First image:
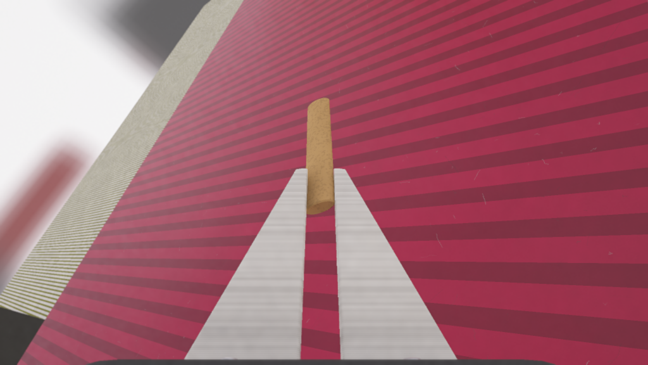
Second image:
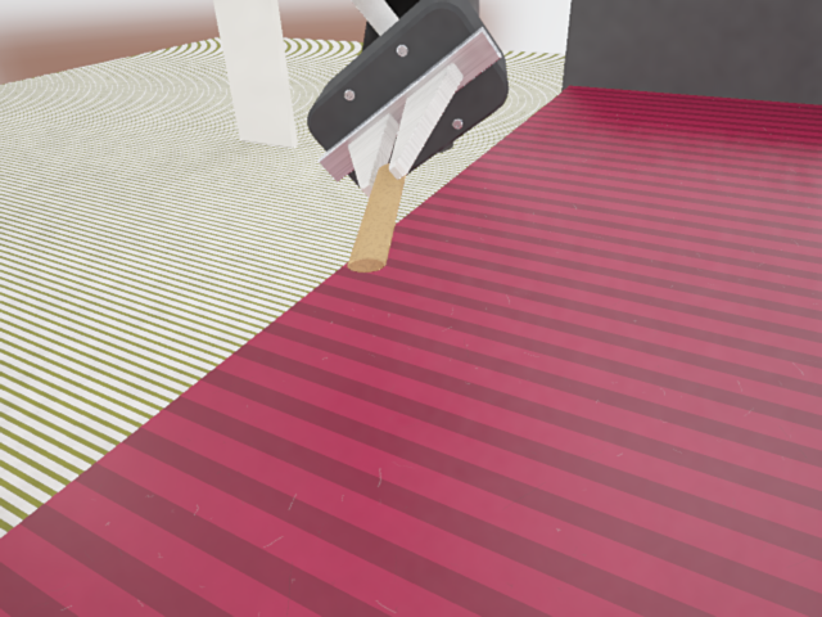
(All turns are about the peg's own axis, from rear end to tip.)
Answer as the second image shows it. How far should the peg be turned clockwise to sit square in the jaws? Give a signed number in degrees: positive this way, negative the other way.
-30.3
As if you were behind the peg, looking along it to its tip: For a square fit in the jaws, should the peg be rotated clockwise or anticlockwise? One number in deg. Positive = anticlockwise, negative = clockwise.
-30.3
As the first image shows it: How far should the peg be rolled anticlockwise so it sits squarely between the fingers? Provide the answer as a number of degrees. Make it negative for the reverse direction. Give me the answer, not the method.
-30.3
